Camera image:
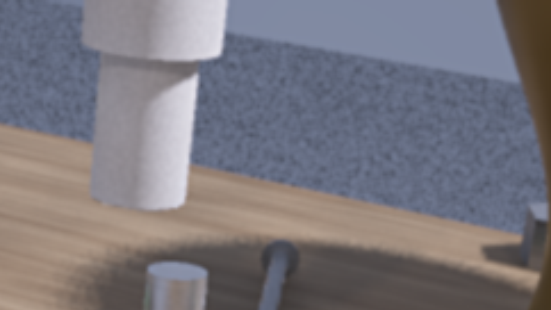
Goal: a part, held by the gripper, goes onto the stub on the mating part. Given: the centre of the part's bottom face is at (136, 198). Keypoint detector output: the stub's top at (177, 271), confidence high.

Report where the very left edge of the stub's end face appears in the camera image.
(147, 268)

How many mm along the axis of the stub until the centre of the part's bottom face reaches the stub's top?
10.6 mm

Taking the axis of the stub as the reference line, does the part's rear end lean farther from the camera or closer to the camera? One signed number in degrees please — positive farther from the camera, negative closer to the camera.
-0.2

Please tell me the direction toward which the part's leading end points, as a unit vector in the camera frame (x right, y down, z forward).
[-0.07, 0.89, 0.45]

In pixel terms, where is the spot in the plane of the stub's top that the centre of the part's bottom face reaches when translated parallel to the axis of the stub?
(130, 271)

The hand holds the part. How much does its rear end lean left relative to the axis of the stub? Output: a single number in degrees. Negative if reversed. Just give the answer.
-0.7

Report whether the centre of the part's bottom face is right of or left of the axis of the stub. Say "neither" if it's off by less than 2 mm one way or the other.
Left

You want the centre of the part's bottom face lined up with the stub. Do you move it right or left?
Right

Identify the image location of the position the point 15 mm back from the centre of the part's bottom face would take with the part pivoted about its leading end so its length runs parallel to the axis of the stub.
(145, 90)
